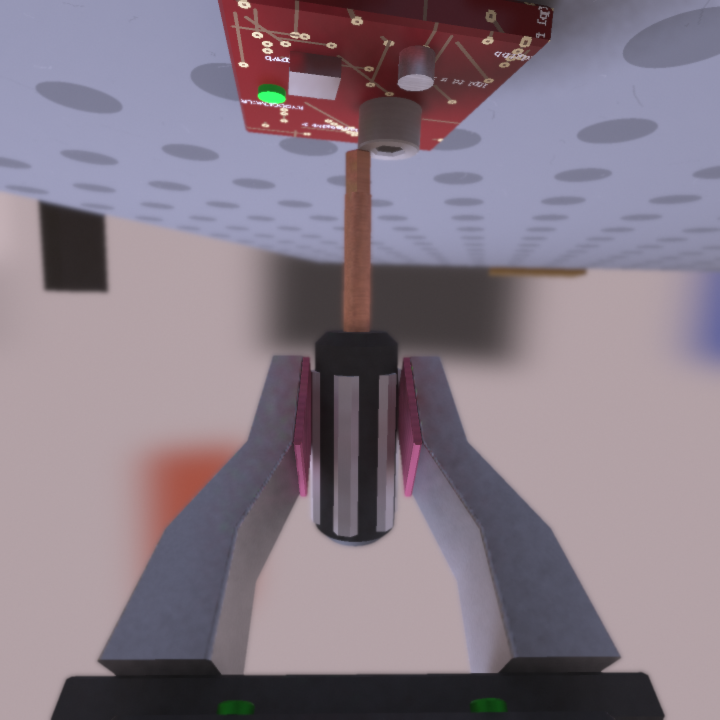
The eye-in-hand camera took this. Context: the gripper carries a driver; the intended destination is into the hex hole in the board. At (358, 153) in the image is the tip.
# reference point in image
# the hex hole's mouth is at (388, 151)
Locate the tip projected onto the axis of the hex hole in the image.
(388, 152)
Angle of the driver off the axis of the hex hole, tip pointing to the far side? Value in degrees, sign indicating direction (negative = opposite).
1.4
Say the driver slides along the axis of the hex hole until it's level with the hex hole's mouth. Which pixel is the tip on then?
(358, 151)
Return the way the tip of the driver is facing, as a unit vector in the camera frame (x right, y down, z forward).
[0.01, -0.99, -0.13]
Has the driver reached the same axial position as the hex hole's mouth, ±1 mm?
yes
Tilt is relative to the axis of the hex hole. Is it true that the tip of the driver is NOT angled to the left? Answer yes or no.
no
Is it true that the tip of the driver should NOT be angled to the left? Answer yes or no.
yes
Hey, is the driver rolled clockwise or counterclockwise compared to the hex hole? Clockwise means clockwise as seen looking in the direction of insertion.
clockwise
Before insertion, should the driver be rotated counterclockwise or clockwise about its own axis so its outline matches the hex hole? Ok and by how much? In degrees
15.1° counterclockwise
